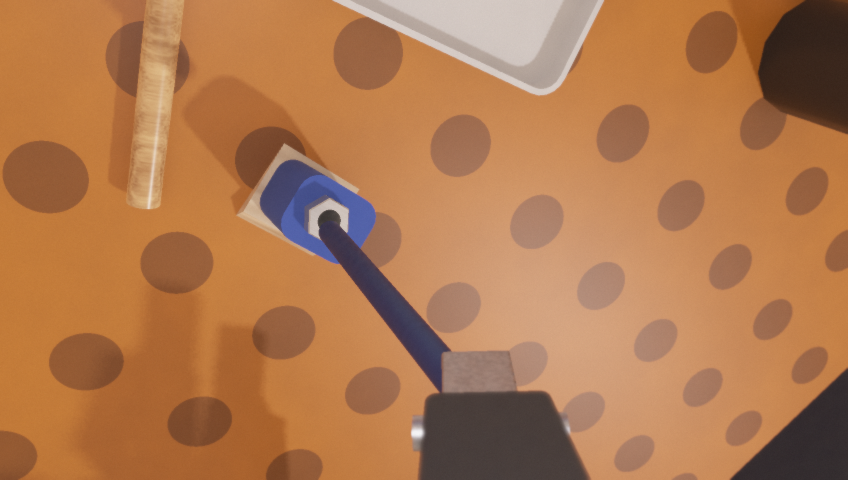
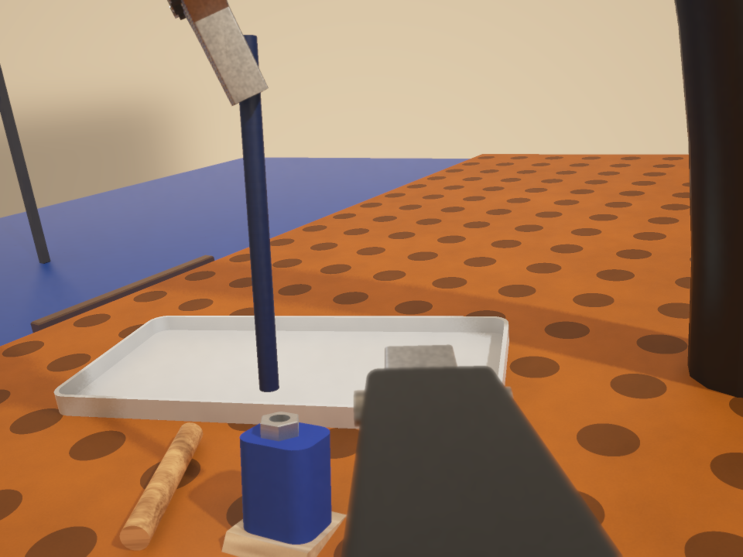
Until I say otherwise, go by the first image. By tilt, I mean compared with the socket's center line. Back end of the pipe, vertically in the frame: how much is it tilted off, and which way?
5°, down
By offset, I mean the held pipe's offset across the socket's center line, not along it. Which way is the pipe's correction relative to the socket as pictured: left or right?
Right
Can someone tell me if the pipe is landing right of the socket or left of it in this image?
It's landing left of it.
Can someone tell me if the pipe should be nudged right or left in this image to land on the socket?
It should be nudged right.
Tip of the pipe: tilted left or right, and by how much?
Right by 2°
